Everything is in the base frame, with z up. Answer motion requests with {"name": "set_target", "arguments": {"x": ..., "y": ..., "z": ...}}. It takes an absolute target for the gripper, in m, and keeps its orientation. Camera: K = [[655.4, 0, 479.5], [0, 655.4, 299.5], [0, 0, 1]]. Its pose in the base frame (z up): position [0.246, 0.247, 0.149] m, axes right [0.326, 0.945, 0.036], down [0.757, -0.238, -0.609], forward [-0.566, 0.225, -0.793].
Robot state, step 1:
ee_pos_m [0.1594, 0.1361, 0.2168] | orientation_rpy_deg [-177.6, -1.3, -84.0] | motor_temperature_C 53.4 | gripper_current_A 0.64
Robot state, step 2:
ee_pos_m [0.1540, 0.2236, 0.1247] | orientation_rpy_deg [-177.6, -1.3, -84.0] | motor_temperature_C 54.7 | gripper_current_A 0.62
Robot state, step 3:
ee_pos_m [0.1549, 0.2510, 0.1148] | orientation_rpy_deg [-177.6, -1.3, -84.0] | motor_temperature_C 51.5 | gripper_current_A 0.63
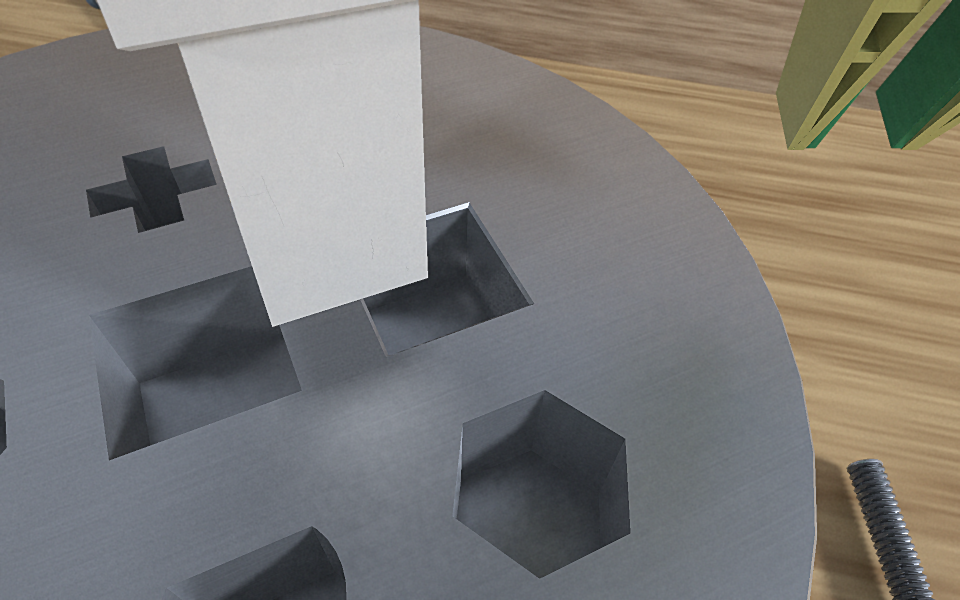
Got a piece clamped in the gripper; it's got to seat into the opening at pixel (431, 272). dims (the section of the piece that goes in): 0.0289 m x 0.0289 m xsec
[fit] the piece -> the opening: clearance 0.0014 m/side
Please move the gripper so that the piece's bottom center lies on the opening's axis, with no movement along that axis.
{"name": "set_target", "arguments": {"x": 0.1539, "y": 0.2713, "z": 0.1148}}
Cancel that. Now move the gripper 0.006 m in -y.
{"name": "set_target", "arguments": {"x": 0.1549, "y": 0.2450, "z": 0.1148}}
